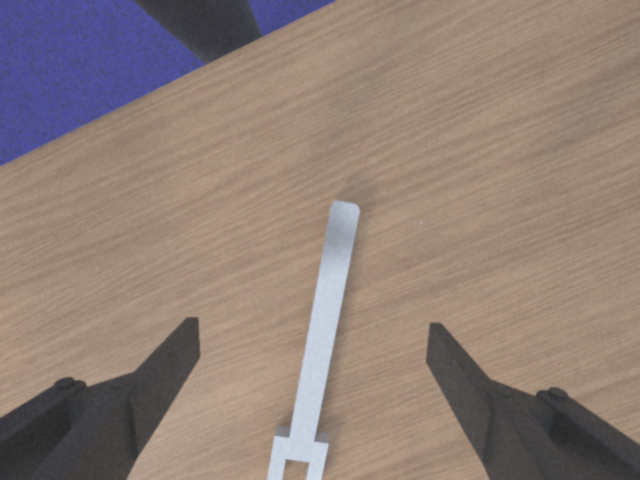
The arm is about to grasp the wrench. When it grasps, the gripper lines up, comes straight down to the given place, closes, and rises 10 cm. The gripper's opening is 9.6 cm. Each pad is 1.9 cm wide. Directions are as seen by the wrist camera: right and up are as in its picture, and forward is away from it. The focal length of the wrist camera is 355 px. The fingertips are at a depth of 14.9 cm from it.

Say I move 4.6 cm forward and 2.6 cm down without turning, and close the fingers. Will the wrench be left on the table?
No

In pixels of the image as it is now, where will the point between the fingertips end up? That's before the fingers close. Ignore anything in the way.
(315, 364)

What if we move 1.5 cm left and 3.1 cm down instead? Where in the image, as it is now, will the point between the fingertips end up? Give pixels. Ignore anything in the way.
(278, 414)

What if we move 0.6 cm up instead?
(313, 325)

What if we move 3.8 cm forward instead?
(315, 319)

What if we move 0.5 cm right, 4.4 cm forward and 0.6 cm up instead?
(324, 305)

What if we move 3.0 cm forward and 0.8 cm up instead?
(315, 307)

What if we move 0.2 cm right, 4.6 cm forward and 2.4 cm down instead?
(319, 360)
